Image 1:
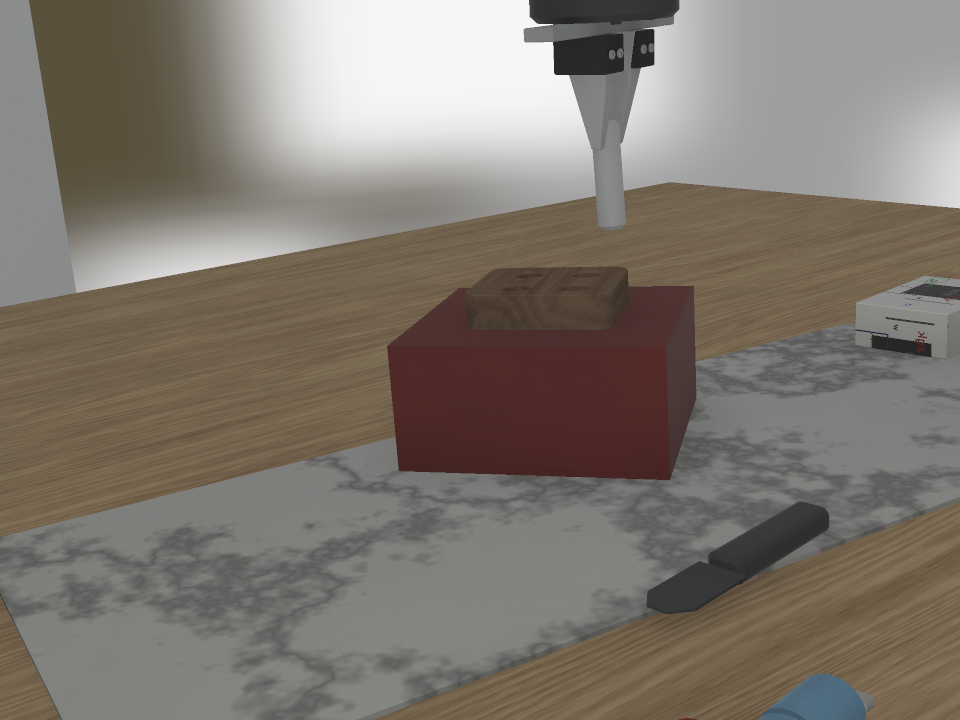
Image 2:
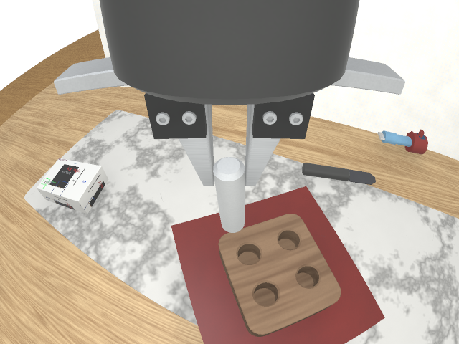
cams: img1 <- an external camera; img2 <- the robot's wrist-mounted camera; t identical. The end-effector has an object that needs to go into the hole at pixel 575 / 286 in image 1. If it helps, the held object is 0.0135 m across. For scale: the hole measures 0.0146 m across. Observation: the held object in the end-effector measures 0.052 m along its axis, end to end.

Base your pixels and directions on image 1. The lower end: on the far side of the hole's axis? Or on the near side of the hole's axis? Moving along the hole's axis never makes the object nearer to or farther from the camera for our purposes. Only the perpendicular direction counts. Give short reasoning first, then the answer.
Image 1: lower end at [612, 228], hole at [575, 286]
Image 2: lower end at [233, 224], hole at [289, 239]
Let g be the gap along the axis, d the offset away from image 1's camera, and s the offset to the right in image 1
s ≈ 18.7 mm
In image 1 it looks 27.3 mm out along the axis: 0.98 g + 0.22 d = 27.3
In image 2 it looks -3.9 mm out along the axis: 0.49 g - 0.72 d + 0.49 s = -3.9
Solving: g = 20.6 mm, d = 32.2 mm
So: Far side

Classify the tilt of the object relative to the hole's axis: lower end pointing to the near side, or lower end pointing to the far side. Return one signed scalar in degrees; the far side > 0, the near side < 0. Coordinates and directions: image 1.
-3

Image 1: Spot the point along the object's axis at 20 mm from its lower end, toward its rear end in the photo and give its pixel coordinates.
[609, 187]

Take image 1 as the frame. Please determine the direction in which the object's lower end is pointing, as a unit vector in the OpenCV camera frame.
[0.10, 0.97, 0.22]

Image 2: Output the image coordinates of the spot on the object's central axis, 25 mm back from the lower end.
[231, 201]

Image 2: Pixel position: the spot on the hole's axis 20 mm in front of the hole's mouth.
[295, 223]

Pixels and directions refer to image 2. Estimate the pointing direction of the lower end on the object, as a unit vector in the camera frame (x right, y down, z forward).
[0.05, 0.63, 0.77]

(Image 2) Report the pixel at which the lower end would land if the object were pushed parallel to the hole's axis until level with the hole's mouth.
[233, 240]

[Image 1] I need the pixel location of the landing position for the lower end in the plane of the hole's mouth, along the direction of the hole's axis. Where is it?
[614, 270]

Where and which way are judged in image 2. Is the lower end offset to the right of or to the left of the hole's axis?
Left
